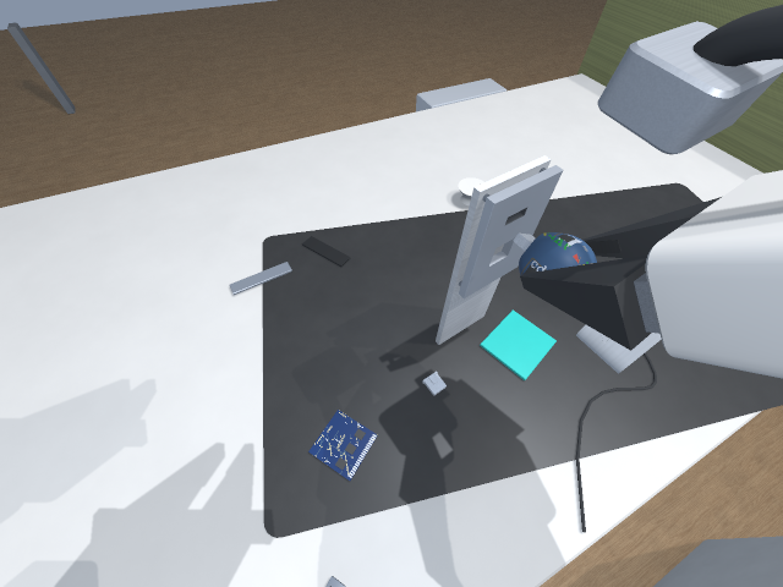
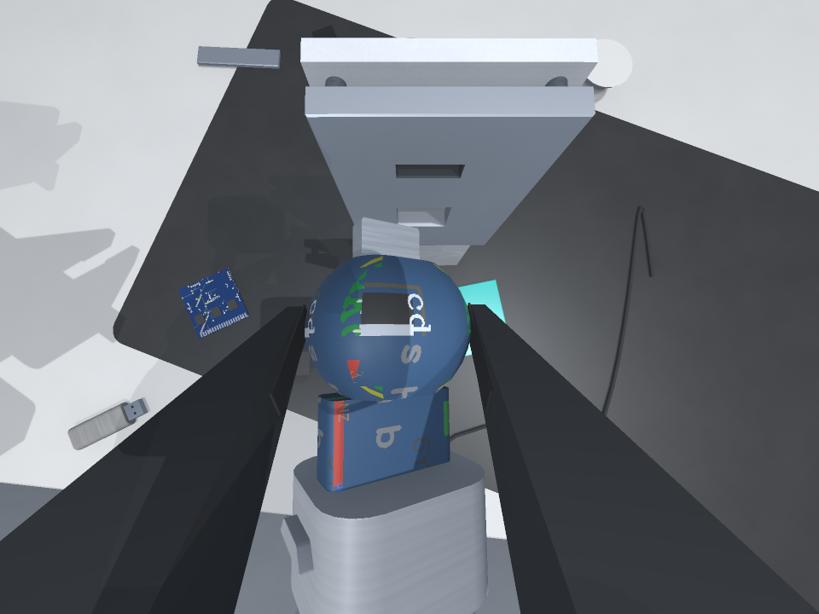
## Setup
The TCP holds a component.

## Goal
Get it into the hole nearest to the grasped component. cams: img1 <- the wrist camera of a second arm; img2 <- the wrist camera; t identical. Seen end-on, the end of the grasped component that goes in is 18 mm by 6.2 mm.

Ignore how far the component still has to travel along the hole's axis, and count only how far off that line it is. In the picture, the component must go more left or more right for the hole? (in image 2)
More right
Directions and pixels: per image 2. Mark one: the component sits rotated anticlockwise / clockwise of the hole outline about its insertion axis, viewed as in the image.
clockwise
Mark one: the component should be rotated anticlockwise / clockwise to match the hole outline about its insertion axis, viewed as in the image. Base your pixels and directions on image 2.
anticlockwise
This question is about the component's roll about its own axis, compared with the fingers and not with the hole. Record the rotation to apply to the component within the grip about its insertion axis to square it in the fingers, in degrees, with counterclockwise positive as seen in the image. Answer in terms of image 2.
+31°
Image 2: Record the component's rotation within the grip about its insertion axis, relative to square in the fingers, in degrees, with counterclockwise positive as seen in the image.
-31°
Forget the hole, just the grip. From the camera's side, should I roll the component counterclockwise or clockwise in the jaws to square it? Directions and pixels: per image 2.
counterclockwise
